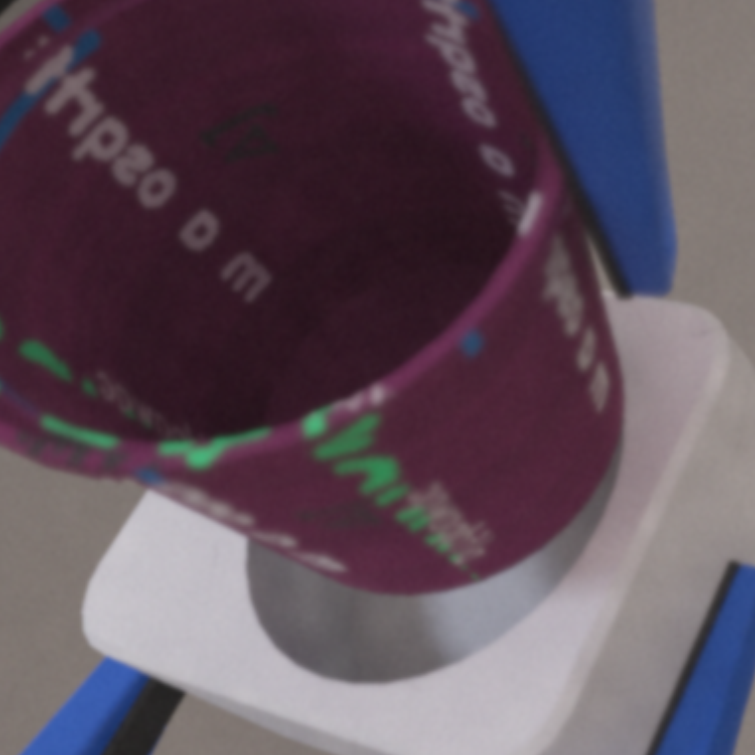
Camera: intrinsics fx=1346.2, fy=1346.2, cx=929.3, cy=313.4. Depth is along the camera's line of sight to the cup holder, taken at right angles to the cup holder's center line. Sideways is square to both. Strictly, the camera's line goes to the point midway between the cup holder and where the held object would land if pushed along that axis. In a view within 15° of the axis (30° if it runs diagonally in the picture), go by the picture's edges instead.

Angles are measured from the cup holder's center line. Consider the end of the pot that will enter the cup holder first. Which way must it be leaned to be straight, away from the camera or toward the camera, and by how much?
Toward the camera, 15°
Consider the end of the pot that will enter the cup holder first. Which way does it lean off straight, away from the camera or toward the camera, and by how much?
Away from the camera, 15°
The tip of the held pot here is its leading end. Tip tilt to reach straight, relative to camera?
15° toward the camera.
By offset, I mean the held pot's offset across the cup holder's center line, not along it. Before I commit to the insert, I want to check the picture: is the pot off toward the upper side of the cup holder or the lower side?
It's off toward the upper side in the picture.
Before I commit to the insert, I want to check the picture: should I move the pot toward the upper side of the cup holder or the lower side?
Move it toward the lower side in the picture.
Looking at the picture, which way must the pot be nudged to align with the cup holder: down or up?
Down
